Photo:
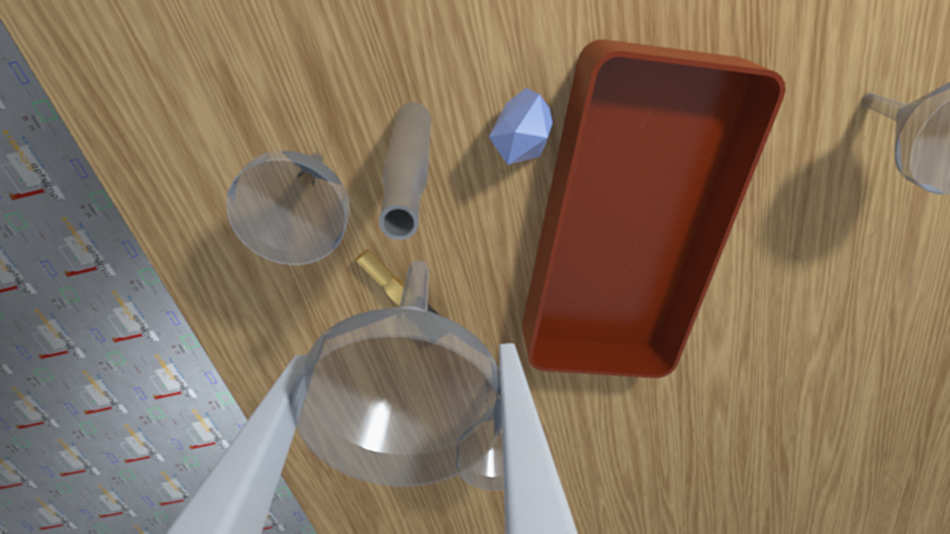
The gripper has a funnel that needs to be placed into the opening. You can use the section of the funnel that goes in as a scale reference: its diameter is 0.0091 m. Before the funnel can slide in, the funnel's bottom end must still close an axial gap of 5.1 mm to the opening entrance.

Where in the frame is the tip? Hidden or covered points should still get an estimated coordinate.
(418, 269)
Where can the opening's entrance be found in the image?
(398, 222)
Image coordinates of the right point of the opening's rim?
(414, 224)
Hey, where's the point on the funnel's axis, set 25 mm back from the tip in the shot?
(412, 311)
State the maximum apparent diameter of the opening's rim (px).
31 px
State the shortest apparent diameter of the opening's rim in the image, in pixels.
27 px
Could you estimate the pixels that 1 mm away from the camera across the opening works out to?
2.6
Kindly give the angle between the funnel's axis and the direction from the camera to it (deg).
32°
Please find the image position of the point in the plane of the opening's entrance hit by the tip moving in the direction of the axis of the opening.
(419, 262)
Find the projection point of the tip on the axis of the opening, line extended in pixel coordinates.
(397, 229)
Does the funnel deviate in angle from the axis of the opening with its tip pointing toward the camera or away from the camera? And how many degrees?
Toward, 1°
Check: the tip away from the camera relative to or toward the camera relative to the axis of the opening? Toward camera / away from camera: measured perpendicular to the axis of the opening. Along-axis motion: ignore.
Away
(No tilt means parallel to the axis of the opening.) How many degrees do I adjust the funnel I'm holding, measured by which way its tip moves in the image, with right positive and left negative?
-2°
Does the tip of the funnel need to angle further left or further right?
Further left
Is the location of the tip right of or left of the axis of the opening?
Right
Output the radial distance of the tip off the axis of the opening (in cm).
1.70 cm
